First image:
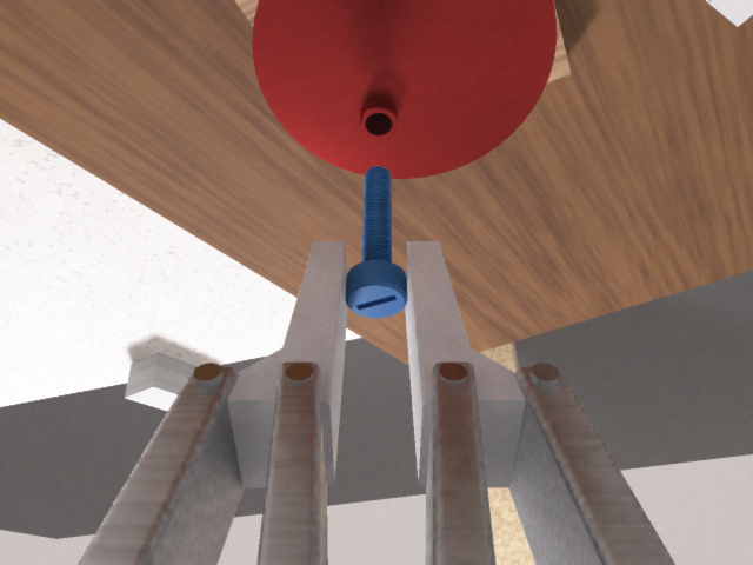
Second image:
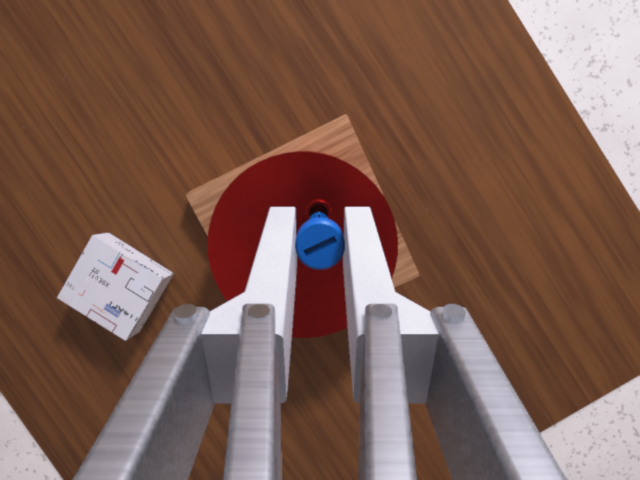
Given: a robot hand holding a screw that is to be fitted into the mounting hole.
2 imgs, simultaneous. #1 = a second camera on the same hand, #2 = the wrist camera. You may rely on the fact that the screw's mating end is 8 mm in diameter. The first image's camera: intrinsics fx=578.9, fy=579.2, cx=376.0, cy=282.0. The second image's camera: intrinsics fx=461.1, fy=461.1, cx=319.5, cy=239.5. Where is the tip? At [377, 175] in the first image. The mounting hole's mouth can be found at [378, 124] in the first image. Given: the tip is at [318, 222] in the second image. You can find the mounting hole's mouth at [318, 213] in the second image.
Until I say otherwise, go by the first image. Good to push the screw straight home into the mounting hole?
Yes. It's lined up and straight, so guide it straight in.

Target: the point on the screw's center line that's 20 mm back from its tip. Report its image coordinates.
[377, 226]

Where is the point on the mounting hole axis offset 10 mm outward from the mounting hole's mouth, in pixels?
[378, 144]

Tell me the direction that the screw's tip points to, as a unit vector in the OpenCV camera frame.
[0.01, -0.79, 0.61]

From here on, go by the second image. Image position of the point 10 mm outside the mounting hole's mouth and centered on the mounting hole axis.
[318, 217]

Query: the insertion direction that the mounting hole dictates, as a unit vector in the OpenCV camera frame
[0.00, -0.20, 0.98]

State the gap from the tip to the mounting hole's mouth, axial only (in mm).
24.0

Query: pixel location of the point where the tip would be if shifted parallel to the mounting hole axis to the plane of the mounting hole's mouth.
[319, 213]

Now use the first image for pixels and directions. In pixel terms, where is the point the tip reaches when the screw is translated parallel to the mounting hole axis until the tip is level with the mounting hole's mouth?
[377, 124]

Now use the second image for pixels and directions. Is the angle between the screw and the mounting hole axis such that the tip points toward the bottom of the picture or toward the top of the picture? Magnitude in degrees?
0 degrees
